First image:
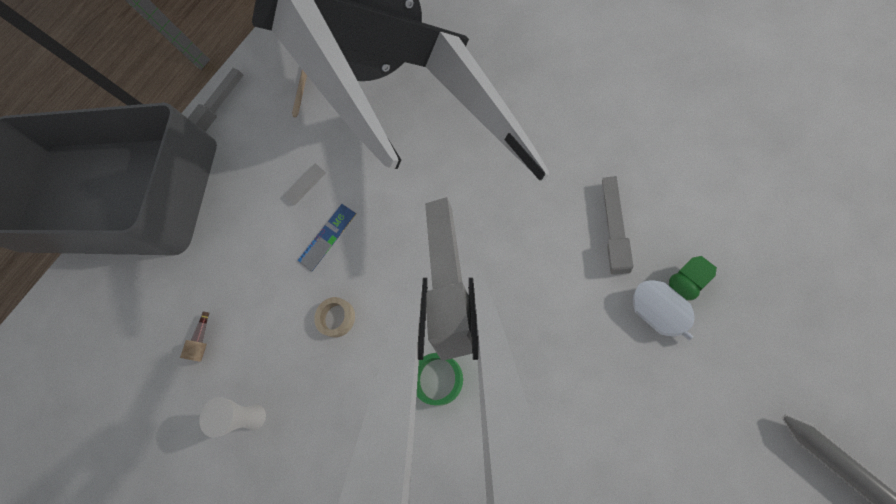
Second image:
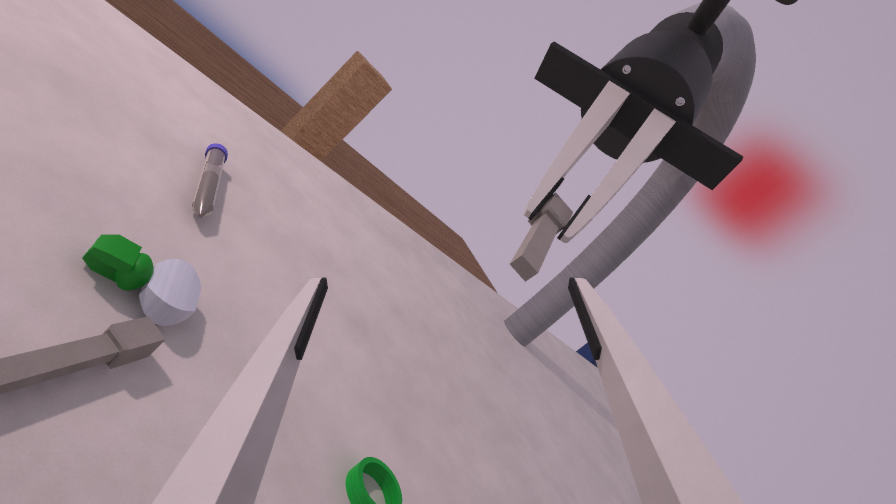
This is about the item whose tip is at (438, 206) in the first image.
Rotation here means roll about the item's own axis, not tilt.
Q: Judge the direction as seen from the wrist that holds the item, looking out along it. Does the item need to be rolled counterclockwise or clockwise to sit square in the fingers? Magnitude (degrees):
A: clockwise, 17°
